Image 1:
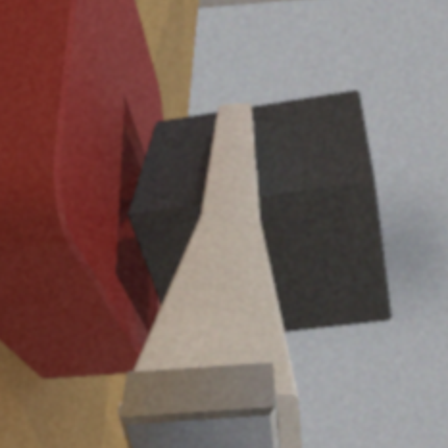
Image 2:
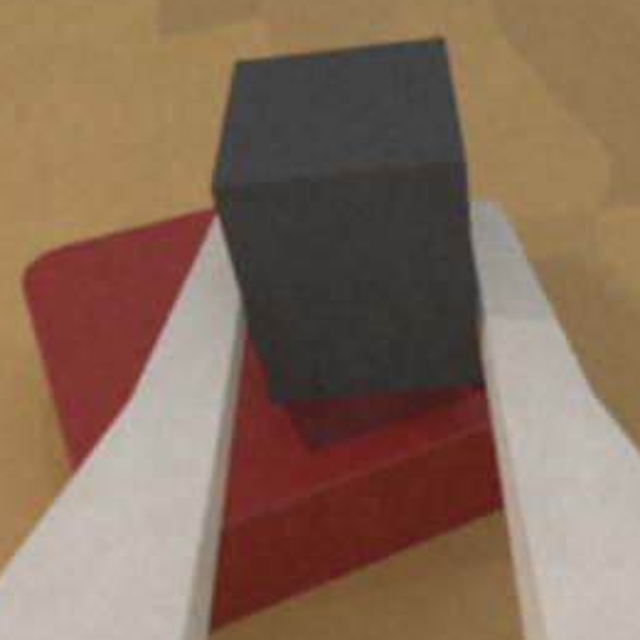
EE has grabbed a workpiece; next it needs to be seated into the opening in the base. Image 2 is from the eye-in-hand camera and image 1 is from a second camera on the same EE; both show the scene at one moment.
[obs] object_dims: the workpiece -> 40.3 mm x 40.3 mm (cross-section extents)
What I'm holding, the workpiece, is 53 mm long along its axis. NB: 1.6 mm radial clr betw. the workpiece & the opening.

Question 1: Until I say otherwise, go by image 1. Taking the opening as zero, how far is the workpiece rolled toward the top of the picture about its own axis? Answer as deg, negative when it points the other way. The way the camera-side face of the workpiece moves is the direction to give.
24.6
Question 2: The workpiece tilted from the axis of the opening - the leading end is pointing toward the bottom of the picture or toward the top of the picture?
Down
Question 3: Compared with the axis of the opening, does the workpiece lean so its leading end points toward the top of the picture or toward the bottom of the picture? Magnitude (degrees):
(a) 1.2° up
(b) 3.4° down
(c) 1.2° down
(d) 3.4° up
b
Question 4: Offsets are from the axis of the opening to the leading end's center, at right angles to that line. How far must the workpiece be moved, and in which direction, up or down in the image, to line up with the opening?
1 mm up
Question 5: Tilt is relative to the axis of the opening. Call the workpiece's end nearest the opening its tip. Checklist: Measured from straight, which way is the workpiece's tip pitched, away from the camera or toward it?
The tip is pitched 6.5° away from the camera.
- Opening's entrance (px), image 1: (141, 227)
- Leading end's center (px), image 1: (163, 230)
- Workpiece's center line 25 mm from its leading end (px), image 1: (261, 216)
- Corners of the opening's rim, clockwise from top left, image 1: (126, 106), (158, 196), (155, 338), (117, 269)
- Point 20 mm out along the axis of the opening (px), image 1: (220, 221)
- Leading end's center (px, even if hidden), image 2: (373, 321)
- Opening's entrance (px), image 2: (370, 338)
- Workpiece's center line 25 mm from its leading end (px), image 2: (358, 228)
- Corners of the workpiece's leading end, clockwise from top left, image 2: (285, 268), (458, 251), (477, 384), (274, 403)
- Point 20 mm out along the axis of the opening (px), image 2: (370, 263)
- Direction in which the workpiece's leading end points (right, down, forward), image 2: [0.12, 0.78, 0.62]
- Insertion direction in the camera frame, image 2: [0.01, 0.82, 0.58]
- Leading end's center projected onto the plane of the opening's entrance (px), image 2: (373, 342)
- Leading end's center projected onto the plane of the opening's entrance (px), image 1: (141, 231)
